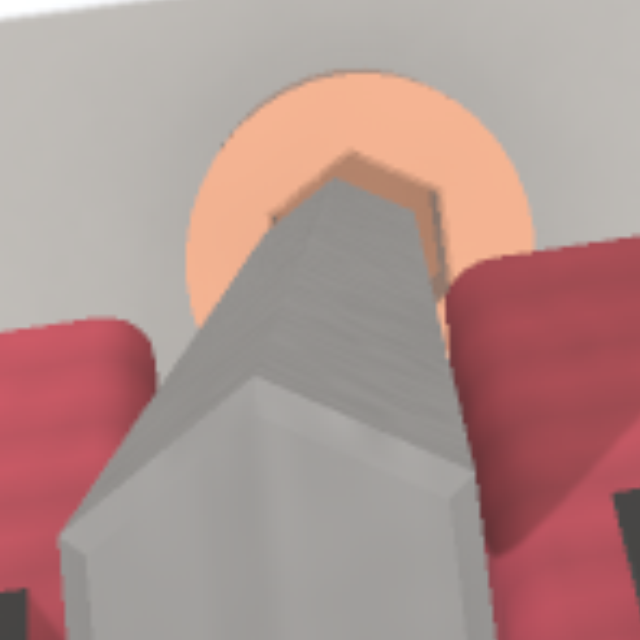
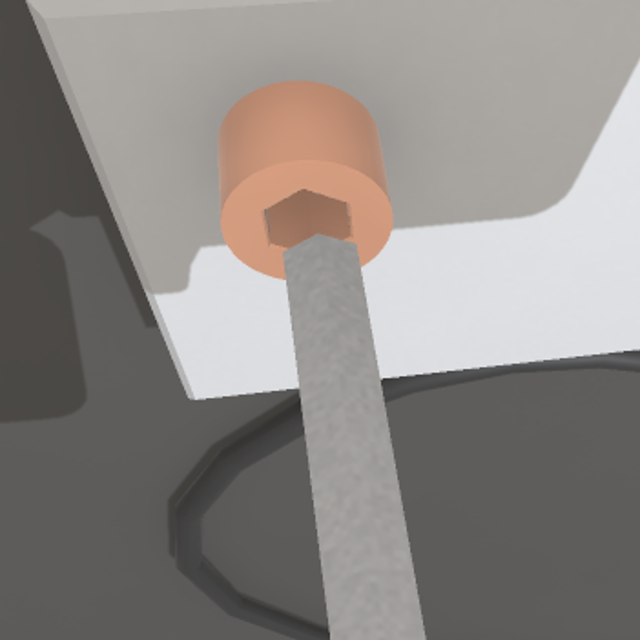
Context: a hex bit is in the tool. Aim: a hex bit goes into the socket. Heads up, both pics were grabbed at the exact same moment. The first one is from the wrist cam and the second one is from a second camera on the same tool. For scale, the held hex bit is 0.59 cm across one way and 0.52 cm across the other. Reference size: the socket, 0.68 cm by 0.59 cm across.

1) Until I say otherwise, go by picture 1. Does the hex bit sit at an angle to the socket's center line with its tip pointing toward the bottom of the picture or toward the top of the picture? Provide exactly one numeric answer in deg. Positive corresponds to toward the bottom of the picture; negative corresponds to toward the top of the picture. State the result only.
+1
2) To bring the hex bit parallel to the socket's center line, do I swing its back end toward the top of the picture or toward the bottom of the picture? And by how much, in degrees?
Down, 1°
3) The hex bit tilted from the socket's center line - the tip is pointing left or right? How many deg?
Right, 2°
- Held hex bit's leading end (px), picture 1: x=345, y=267
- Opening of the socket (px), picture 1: x=361, y=254
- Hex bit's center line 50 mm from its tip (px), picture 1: x=298, y=540
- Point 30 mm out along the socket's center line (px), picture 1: x=391, y=378
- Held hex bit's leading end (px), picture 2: x=321, y=258
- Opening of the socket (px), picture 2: x=308, y=225
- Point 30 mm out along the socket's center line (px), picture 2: x=349, y=614
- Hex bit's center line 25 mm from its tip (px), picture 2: x=370, y=586
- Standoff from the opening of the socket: 3 mm
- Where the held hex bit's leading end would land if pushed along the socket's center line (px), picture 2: x=317, y=224
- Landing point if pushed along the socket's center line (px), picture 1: x=343, y=257
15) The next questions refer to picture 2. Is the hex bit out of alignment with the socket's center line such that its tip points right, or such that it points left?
Left
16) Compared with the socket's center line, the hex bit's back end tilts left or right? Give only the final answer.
Right
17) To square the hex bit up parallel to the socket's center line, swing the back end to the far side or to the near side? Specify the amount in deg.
Near side, 1°
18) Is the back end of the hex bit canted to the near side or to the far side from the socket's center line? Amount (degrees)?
Far side, 1°
